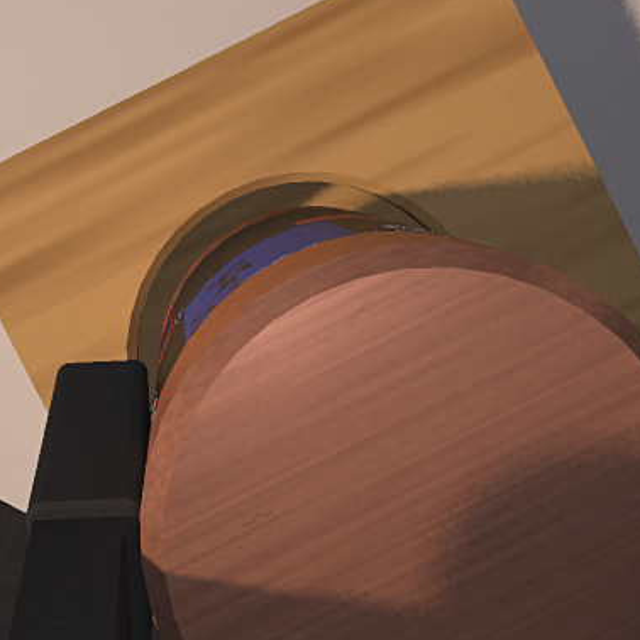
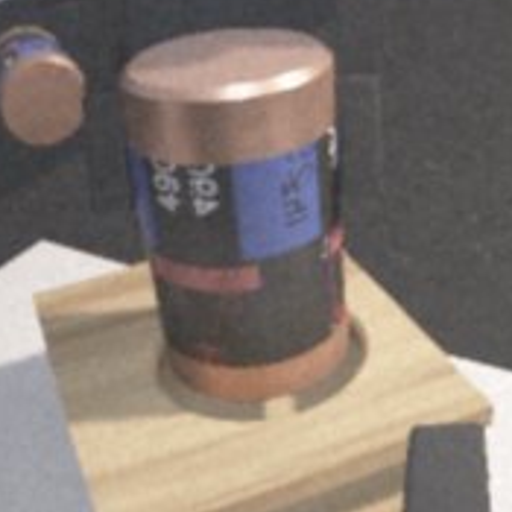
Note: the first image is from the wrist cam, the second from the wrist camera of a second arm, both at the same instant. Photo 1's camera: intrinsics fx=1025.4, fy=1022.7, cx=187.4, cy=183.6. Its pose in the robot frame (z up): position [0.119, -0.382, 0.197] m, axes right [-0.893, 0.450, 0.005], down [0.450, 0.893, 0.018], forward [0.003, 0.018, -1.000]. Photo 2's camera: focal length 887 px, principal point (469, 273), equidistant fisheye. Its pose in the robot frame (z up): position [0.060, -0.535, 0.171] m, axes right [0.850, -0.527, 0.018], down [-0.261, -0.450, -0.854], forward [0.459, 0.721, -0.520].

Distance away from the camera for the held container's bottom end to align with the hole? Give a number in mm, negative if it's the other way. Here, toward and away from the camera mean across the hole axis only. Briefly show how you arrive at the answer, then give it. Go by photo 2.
Photo 2: leading end at (258, 348), hole at (258, 349)
Photo 1: leading end at (311, 356), hole at (311, 356)
Let g be the gap along the axis, d the offset away from photo 2's camera, and s the offset to the right in photo 2
s ≈ 0.0 mm
In photo 2 it looks 0.1 mm out along the axis: 0.81 g + 0.58 d = 0.1
In photo 1 it looks 0.0 mm out along the axis: 0.22 g + 0.9 d - 0.38 s = 0.0
Solving: g = 0.1 mm, d = 0.0 mm
So: 0.0
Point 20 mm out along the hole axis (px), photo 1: (328, 381)
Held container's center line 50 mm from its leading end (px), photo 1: (366, 437)
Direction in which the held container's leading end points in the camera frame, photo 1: [-0.01, -0.02, 1.00]
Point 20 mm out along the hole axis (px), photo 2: (250, 286)
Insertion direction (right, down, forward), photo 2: [-0.02, 0.85, 0.52]
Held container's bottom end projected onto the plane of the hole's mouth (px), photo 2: (258, 349)
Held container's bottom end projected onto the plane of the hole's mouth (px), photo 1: (311, 356)
